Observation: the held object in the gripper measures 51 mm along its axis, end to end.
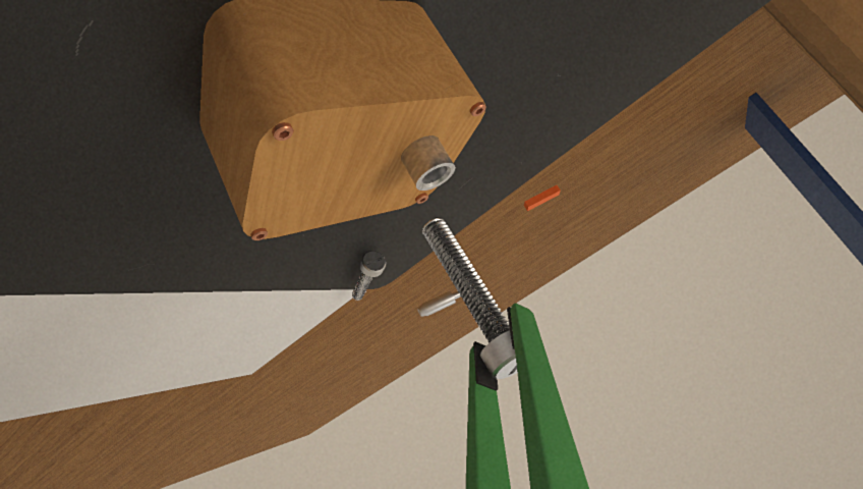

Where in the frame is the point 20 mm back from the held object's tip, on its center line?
(462, 274)
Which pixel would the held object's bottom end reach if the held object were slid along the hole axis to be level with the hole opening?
(419, 201)
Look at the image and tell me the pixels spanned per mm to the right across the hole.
3.3
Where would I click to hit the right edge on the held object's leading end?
(443, 219)
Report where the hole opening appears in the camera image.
(435, 177)
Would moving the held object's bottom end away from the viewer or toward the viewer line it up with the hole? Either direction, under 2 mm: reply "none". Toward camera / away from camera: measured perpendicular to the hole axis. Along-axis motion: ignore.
toward
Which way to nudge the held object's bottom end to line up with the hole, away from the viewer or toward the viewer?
toward
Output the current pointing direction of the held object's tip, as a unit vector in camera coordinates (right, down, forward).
[-0.44, -0.74, 0.51]
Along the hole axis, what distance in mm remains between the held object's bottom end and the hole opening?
9.8 mm
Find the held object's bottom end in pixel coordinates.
(433, 226)
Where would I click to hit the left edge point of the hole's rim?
(423, 184)
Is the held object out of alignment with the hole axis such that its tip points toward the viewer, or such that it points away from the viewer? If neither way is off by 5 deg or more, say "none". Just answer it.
away
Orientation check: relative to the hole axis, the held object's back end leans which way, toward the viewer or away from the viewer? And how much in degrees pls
12 deg toward
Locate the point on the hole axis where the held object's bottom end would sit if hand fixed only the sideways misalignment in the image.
(450, 202)
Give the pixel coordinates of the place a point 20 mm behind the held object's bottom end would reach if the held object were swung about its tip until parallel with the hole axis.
(463, 279)
